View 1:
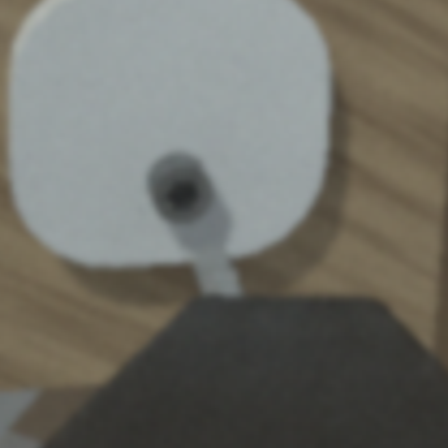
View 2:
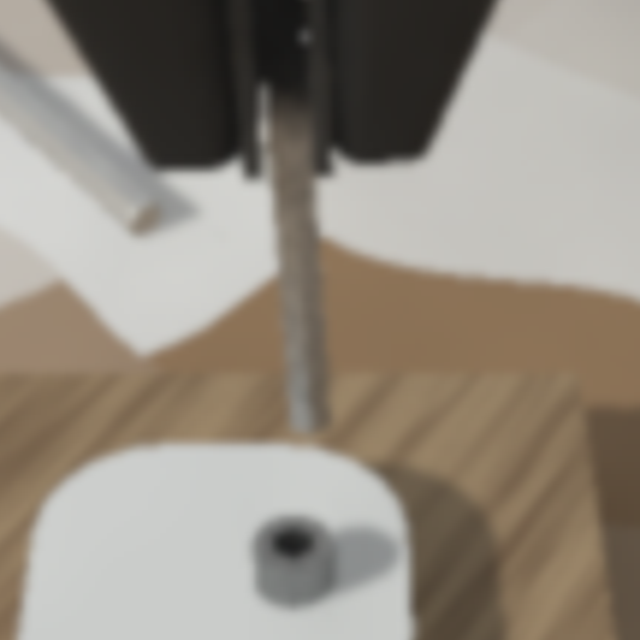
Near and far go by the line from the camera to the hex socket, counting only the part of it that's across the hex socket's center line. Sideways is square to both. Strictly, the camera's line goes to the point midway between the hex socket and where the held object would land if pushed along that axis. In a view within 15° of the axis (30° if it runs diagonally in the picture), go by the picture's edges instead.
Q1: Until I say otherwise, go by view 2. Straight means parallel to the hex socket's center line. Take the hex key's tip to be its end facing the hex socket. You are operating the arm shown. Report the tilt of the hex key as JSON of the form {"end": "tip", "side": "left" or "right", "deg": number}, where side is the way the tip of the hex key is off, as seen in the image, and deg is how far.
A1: {"end": "tip", "side": "right", "deg": 3}
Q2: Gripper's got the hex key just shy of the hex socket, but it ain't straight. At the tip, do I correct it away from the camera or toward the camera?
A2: Toward
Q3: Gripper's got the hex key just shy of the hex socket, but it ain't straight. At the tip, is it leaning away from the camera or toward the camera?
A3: Away
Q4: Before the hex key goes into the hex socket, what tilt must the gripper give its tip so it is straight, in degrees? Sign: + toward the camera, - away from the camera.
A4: +3°
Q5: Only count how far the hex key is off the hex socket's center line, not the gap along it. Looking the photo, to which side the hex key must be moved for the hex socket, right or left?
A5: Left
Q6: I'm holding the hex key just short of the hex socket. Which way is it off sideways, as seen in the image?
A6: Right.
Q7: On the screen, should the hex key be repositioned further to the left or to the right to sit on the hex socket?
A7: It should be repositioned further to the left.
